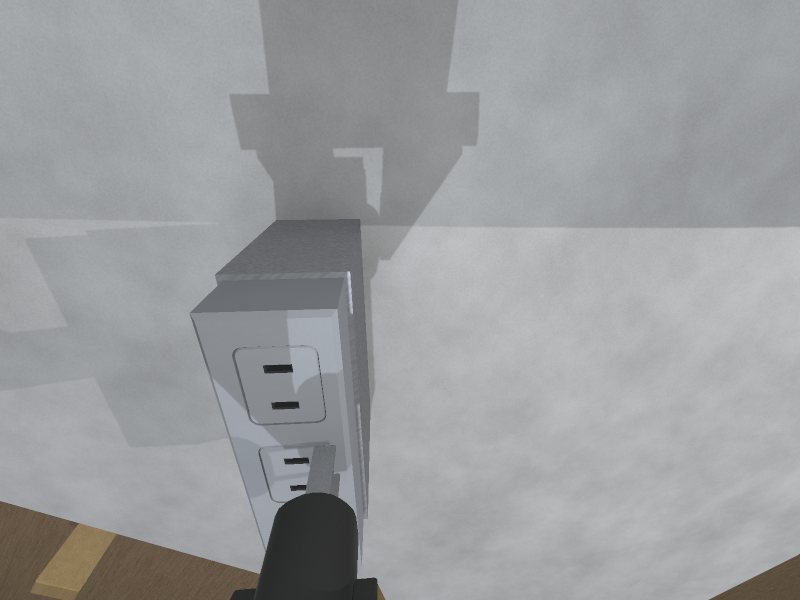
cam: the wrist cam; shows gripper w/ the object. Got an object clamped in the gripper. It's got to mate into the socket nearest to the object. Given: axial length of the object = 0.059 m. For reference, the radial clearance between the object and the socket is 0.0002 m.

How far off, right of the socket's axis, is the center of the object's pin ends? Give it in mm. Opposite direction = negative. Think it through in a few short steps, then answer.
Tip at [327, 461], socket at [299, 474]
Gap along the axis ≈ 1.4 mm
Pushed straight in, it lands at [328, 457]
Its miss has a component of 25.1 px right
Scale that way ≈ 3.24 px/mm
Offset = 25.1 / 3.24 = 7.7 mm
Answer: 7.7

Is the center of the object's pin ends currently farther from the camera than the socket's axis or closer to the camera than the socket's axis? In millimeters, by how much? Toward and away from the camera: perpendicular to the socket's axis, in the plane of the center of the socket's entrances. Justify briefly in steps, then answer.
Tip at [327, 461], socket at [299, 474]
Gap along the axis ≈ 1.4 mm
Pushed straight in, it lands at [328, 457]
Its miss has a component of 20.4 px closer to the camera
Scale that way ≈ 2.18 px/mm
Offset = 20.4 / 2.18 = 9.4 mm
Answer: closer, 9.4 mm
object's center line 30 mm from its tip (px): [311, 575]
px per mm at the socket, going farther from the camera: 2.1
